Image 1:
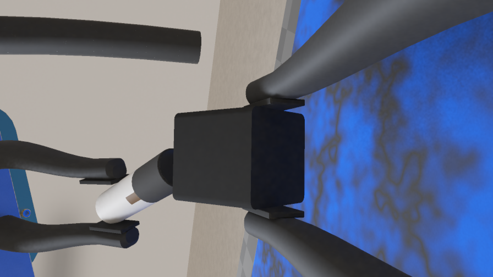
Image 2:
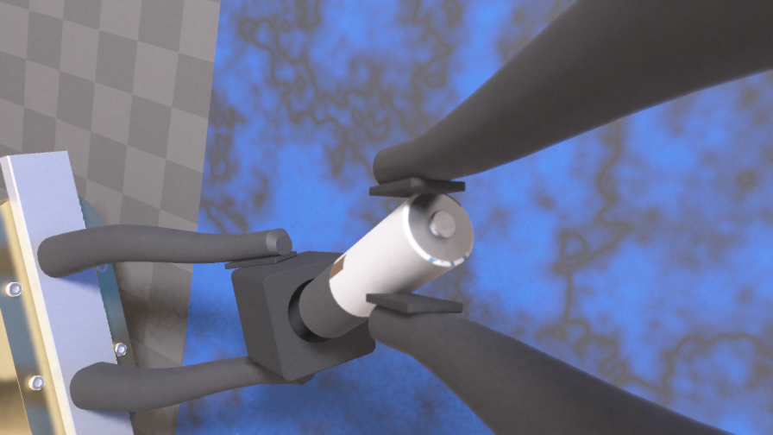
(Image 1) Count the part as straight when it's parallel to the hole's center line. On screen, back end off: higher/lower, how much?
Lower, 21°
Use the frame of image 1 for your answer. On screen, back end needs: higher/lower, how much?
Higher, 21°
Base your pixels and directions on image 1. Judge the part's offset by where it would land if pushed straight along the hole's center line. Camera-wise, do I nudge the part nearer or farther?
farther
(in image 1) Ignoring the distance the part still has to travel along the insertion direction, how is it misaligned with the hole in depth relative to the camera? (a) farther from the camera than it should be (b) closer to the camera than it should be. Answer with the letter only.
b
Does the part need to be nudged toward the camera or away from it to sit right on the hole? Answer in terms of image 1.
Away from it
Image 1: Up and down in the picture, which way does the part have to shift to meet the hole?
Up
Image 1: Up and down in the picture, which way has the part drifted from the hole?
Down
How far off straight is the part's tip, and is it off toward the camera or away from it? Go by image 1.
7°, toward the camera
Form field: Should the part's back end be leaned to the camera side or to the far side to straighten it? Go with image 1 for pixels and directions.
The back end should be leaned 7° to the camera side.
